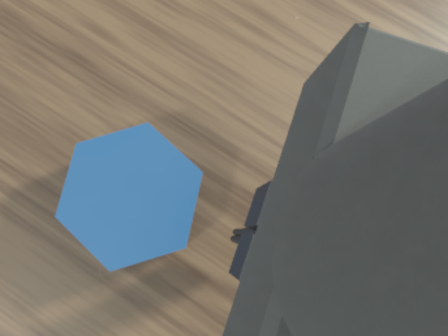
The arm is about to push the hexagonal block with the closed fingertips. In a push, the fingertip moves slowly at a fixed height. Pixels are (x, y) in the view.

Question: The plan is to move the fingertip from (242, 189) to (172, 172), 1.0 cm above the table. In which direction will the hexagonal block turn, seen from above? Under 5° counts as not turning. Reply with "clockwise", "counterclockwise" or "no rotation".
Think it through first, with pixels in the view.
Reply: In the view, it goes mostly left.
The center of mass is at (133, 197).
The push's line passes above the center of mass.
Pushing left, above the center of mass, turns it counterclockwise.
Answer: counterclockwise
